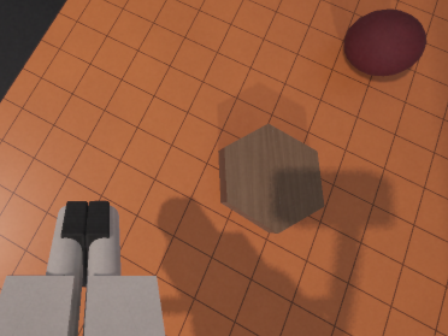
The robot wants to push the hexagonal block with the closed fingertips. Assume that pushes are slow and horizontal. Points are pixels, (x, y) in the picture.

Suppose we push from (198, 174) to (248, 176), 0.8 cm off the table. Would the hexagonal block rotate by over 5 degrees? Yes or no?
No
